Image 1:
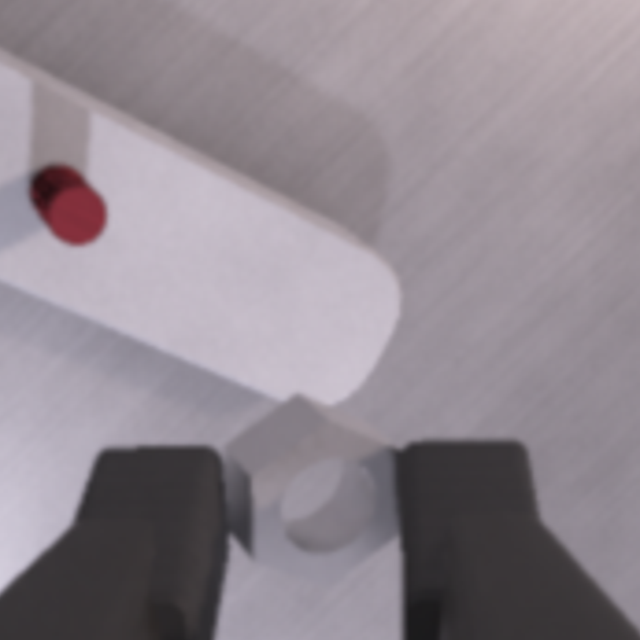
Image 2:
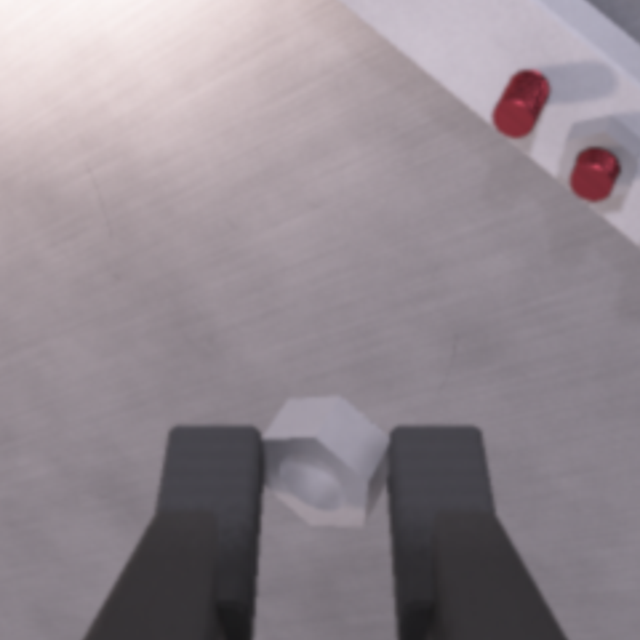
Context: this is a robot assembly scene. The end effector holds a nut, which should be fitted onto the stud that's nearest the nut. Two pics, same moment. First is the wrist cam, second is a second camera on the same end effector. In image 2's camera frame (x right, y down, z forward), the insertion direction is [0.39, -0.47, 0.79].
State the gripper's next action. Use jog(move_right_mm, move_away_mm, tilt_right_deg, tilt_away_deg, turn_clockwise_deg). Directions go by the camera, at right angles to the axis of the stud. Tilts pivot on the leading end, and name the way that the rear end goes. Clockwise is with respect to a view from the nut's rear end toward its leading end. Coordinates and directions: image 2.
jog(0.5, 0.4, 2, -2, 0)
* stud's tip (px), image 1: [78, 217]
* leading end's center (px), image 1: [296, 474]
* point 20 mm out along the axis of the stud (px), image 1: [117, 262]
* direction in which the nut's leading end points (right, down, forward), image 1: [-0.41, -0.44, 0.80]
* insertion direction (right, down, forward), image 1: [-0.37, -0.46, 0.80]
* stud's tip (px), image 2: [512, 120]
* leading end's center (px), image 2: [338, 439]
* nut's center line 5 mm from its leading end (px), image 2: [319, 470]
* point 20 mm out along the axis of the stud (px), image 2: [481, 179]
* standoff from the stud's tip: 79.3 mm
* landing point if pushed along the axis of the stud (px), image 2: [511, 116]
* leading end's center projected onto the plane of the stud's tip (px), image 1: [82, 221]
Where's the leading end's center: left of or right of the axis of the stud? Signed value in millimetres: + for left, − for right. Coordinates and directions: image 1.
-0.4
